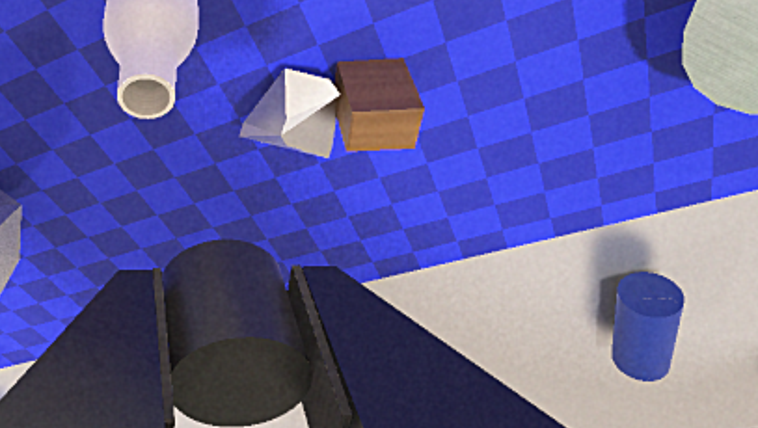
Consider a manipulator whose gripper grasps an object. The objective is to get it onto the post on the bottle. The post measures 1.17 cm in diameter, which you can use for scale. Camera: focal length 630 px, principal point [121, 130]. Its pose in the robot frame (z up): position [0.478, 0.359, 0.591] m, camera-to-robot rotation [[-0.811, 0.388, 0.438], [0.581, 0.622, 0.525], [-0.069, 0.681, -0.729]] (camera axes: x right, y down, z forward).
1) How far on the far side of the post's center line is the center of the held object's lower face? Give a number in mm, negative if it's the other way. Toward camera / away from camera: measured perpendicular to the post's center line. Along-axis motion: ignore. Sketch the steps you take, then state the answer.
Leading end at [219, 283], post at [146, 97]
Gap along the axis ≈ 46.4 mm
Pushed straight on, it lands at [209, 78]
Its miss has a component of 19.8 px closer to the camera
Scale that way ≈ 3.94 px/mm
Offset = 19.8 / 3.94 = 5.0 mm
=> -5.0

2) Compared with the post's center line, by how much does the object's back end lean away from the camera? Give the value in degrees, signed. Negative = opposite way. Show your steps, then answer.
If it were straight, the object would be seen about 56° from end-on
It's seen about 47° from end-on
Its back end leans 56 - 47 = 9° closer to the camera, so its leading end points farther from the camera
=> -9

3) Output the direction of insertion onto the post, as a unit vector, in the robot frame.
[0.00, 0.00, -1.00]

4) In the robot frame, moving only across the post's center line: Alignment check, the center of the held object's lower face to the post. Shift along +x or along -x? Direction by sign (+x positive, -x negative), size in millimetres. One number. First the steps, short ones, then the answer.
Move right ≈ -12.4 mm, along [-0.84, 0.54, 0.00]
Move farther from the camera ≈ 5.0 mm, along [0.54, 0.84, 0.00]
x: -12.4 × -0.84 + 5.0 × 0.54 = 13.1 mm
=> 13.1

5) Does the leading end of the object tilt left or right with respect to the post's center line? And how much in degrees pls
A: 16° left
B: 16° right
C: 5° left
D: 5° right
C

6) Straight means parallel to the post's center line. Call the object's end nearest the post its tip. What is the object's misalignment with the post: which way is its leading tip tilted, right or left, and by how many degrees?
Left, 5 degrees

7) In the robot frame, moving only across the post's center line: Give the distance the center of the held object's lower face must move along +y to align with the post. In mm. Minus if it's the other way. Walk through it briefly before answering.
Move right ≈ -12.4 mm, along [-0.84, 0.54, 0.00]
Move farther from the camera ≈ 5.0 mm, along [0.54, 0.84, 0.00]
y: -12.4 × 0.54 + 5.0 × 0.84 = -2.5 mm
=> -2.5

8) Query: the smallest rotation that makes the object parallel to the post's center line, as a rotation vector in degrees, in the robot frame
[-6, 10, 0]
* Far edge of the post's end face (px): [146, 119]
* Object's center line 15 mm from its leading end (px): [237, 376]
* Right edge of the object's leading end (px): [280, 280]
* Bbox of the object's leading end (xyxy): [159, 237, 280, 324]
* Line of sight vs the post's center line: 40°
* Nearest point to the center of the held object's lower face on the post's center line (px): [133, 300]
